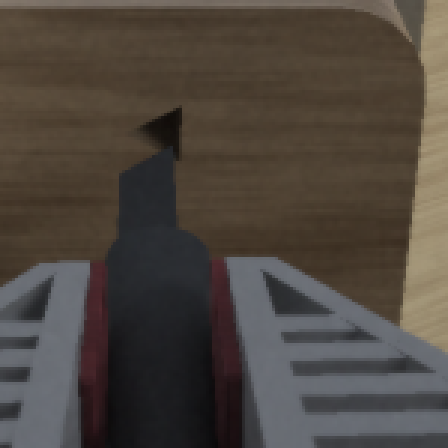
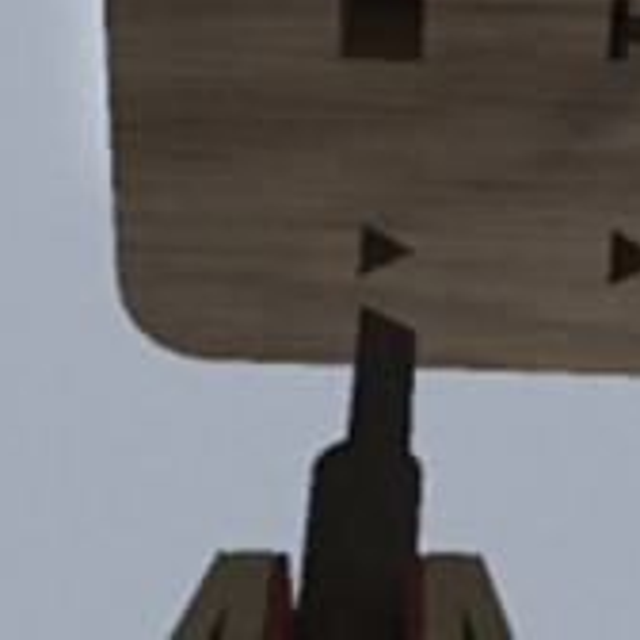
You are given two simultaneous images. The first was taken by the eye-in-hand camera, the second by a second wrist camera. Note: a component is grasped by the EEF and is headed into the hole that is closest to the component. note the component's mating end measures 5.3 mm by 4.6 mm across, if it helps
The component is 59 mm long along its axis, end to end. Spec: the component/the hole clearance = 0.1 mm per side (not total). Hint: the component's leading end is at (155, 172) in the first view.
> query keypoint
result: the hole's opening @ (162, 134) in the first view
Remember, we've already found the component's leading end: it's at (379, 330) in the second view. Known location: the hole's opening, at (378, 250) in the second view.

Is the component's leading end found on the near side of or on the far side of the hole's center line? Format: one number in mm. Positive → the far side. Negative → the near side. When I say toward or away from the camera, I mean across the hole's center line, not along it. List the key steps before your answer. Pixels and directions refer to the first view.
The first view: leading end at (155, 172), hole at (162, 134)
The second view: leading end at (379, 330), hole at (378, 250)
Let g be the gap along the axis, d the offset away from the first view's camera, and s the offset to the right in the first view
s ≈ -0.8 mm
In the first view it looks 3.1 mm out along the axis: 0.46 g + 0.89 d + 0.01 s = 3.1
In the second view it looks 5.9 mm out along the axis: 0.61 g - 0.78 d + 0.1 s = 5.9
Solving: g = 8.6 mm, d = -0.9 mm
Answer: -0.9
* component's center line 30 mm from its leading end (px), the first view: (161, 397)
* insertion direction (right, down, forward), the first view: [-0.01, -0.47, 0.88]
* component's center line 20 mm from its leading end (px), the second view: (360, 552)
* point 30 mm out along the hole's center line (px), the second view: (343, 562)
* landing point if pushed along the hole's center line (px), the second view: (386, 259)
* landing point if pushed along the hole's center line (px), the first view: (154, 126)
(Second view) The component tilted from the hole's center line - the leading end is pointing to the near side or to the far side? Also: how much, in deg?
0°
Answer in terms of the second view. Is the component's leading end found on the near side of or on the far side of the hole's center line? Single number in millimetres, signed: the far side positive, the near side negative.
0.8
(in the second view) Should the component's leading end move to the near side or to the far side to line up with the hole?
near side
